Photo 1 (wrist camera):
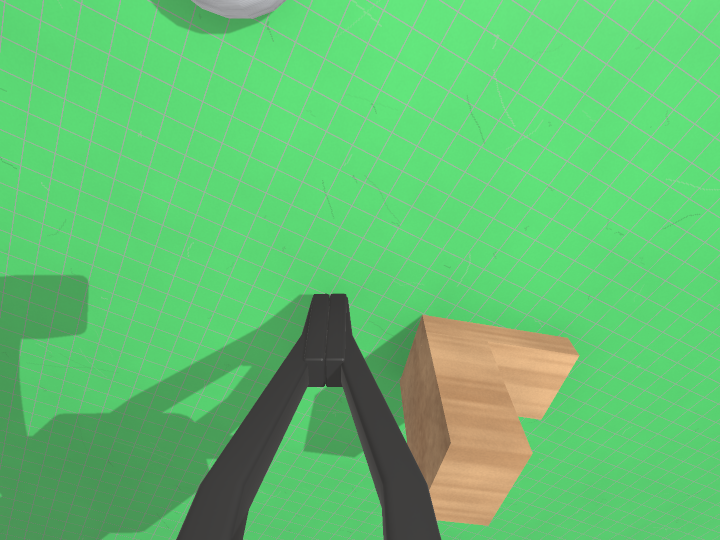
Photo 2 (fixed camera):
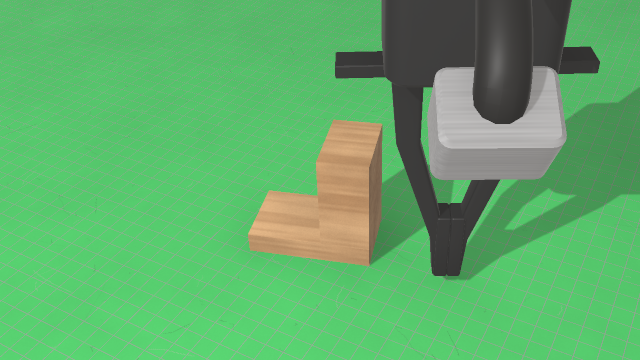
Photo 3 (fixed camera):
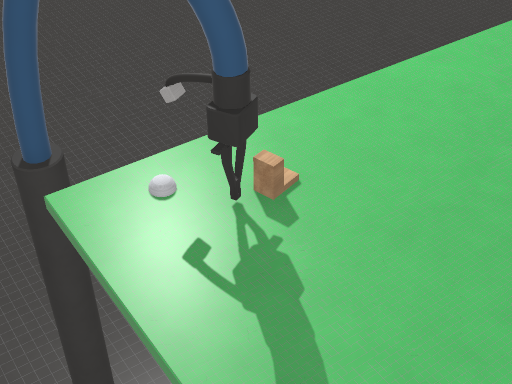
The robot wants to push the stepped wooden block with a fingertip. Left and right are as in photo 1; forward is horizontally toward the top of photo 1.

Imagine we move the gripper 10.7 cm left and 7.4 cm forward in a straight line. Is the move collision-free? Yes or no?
Yes
